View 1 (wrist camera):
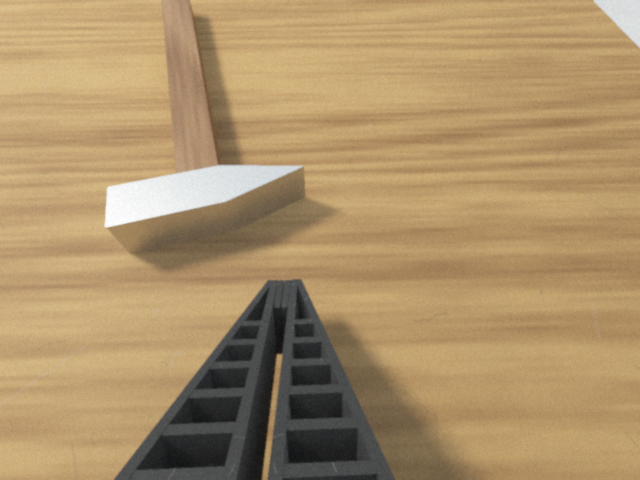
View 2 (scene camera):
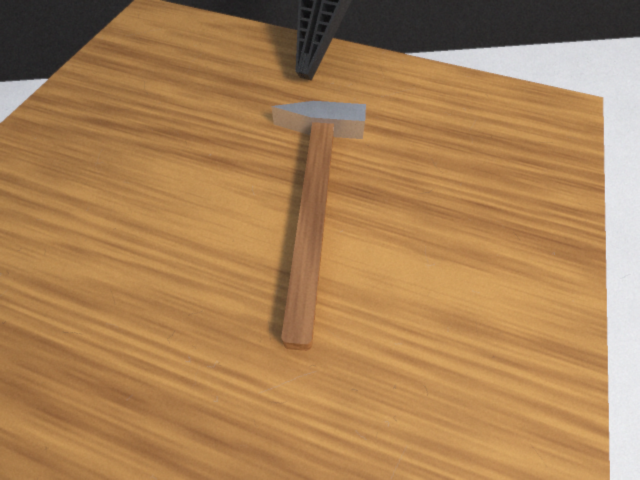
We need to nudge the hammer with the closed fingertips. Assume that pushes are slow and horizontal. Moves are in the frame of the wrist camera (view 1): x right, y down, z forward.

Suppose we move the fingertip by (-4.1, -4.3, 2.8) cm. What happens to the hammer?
It slides along with almost no turn.

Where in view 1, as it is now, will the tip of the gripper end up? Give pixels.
(197, 190)

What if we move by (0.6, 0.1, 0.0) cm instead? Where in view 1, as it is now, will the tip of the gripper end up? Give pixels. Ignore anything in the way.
(304, 304)

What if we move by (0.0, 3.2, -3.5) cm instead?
(272, 453)

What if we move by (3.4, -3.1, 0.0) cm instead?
(380, 215)
